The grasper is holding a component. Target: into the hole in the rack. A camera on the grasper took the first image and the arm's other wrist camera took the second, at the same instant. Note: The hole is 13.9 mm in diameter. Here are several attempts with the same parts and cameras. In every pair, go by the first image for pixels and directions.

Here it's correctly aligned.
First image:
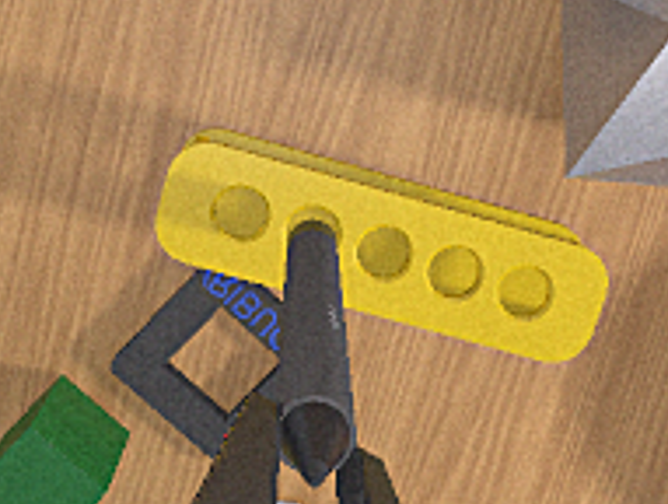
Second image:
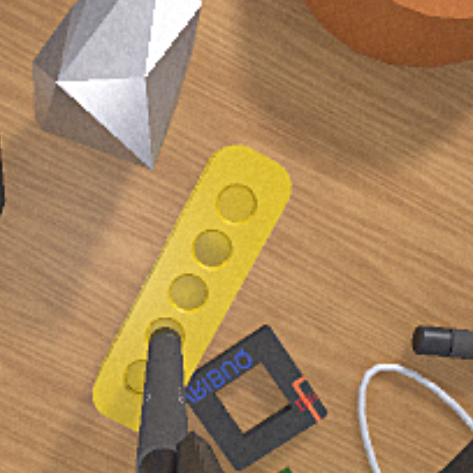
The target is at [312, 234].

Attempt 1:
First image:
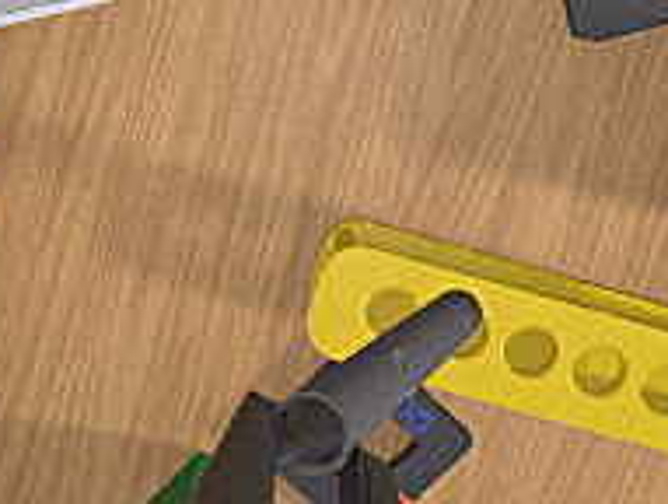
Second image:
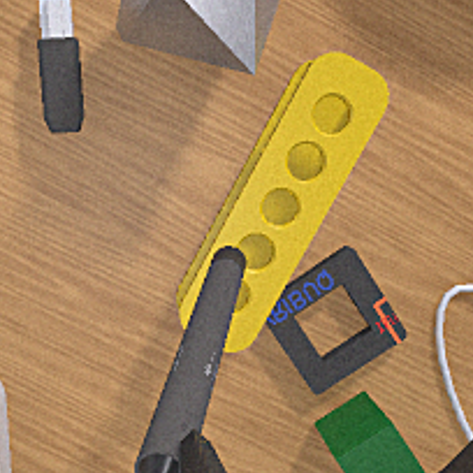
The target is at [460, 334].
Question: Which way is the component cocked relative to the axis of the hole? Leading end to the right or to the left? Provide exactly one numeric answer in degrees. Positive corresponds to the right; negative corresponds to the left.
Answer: +13

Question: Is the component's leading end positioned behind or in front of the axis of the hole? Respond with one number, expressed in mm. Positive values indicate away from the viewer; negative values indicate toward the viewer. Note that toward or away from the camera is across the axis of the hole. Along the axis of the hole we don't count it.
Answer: -12.1

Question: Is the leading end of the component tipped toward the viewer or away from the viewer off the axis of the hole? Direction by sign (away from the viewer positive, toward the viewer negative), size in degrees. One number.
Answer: +16

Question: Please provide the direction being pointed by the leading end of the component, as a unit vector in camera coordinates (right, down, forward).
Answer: [0.31, -0.05, 0.95]

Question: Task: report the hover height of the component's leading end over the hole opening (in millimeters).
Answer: 16.4 mm
